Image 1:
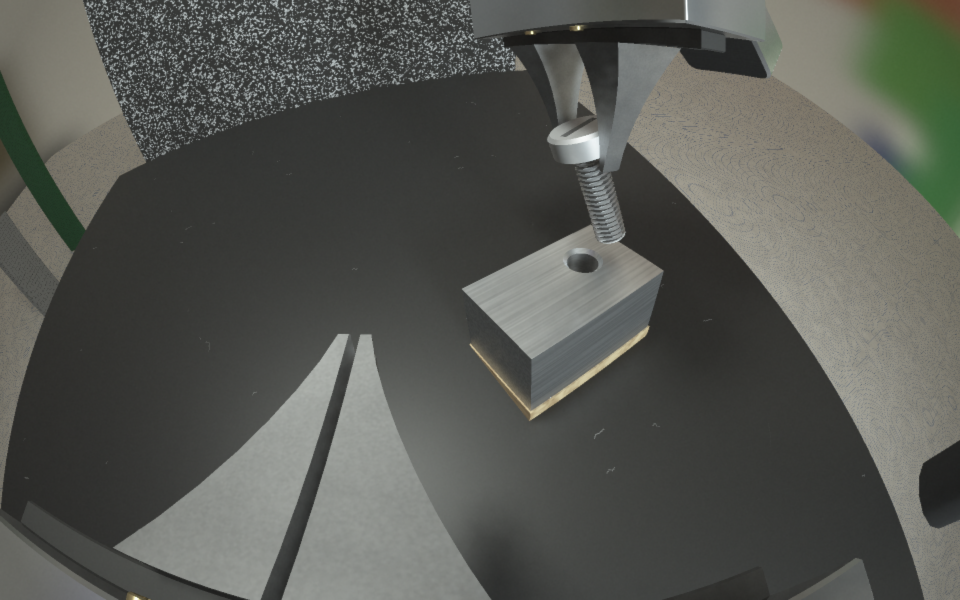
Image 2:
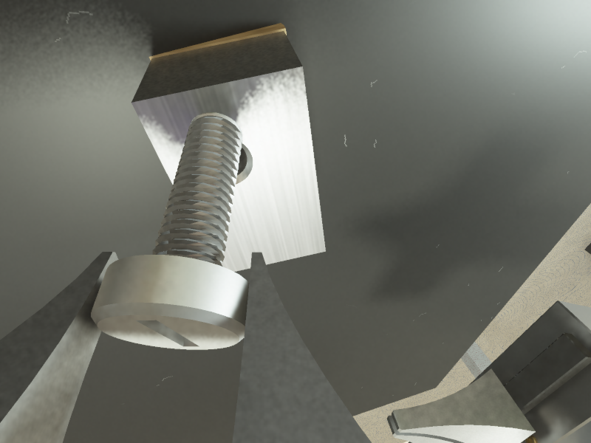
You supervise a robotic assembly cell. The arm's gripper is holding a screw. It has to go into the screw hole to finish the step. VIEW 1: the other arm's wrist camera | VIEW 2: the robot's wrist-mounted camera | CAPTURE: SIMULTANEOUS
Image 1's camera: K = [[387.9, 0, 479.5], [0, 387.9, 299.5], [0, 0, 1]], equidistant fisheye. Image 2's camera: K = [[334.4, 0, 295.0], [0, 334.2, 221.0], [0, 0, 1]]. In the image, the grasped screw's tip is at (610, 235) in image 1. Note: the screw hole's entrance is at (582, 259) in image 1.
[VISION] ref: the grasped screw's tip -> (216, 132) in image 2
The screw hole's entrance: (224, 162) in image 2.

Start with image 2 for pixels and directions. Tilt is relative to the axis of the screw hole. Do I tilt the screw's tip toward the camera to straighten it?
No.

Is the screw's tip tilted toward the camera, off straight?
Yes.

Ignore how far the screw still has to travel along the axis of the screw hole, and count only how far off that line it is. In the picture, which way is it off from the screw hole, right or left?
left

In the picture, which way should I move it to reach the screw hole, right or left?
right

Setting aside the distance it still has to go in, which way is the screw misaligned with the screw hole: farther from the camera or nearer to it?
Nearer

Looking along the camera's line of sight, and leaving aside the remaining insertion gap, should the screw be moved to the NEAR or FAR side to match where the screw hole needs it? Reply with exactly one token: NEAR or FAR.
FAR
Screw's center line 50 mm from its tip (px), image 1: (584, 144)
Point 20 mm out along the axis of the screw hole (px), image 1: (585, 226)
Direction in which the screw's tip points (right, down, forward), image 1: [0.39, 0.70, 0.59]
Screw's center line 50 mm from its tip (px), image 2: (180, 294)
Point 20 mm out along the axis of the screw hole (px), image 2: (224, 198)
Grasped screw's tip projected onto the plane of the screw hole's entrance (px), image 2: (217, 117)
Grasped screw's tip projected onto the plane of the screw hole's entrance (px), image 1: (608, 250)
